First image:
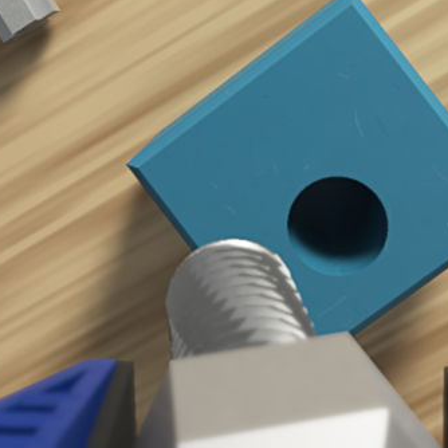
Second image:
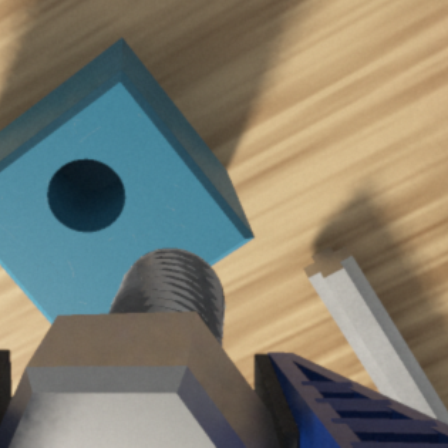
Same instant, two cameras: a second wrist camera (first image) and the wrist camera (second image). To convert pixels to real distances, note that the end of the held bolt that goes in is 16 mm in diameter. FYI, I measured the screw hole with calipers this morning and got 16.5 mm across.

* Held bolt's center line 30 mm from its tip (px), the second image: (147, 396)
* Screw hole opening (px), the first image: (337, 226)

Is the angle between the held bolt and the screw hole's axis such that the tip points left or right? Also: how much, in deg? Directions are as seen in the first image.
Left, 9°

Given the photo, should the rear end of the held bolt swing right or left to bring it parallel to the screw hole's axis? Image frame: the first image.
Left

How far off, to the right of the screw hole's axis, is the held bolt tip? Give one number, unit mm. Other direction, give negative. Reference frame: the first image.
-15.4

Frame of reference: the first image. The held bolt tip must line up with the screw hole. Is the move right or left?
Right
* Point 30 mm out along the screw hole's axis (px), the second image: (77, 261)
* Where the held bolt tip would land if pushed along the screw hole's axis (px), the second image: (160, 198)
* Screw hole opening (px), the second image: (86, 196)
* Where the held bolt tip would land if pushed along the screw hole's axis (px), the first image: (243, 222)
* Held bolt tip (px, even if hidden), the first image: (230, 298)
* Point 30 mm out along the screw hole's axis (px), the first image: (351, 278)

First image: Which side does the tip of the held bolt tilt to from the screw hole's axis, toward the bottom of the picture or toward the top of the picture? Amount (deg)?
Up, 7°

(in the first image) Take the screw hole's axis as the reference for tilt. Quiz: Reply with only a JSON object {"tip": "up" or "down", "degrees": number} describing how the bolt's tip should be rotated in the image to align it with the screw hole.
{"tip": "down", "degrees": 7}
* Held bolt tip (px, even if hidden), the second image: (173, 295)
